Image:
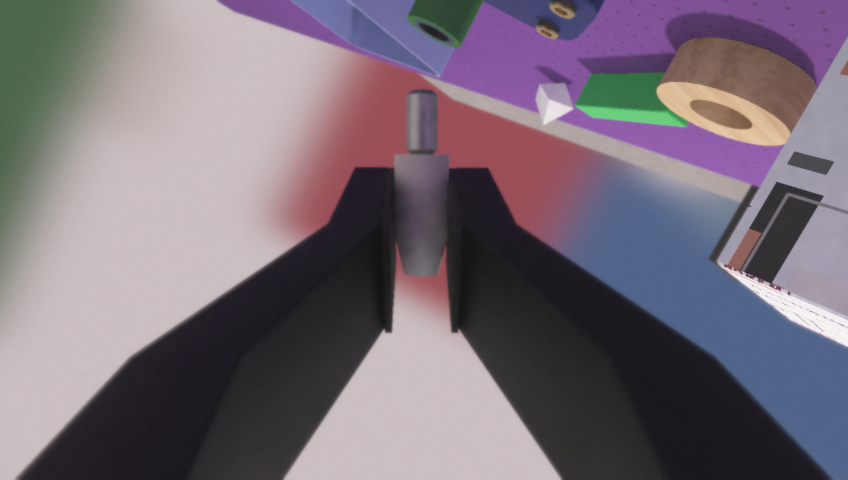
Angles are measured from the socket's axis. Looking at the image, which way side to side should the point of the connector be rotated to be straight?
Right
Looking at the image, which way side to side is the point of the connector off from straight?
Left
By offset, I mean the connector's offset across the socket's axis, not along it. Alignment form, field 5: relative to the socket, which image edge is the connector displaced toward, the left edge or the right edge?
Right edge
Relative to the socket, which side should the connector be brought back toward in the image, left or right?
Left
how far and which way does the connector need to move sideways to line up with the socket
3 mm left
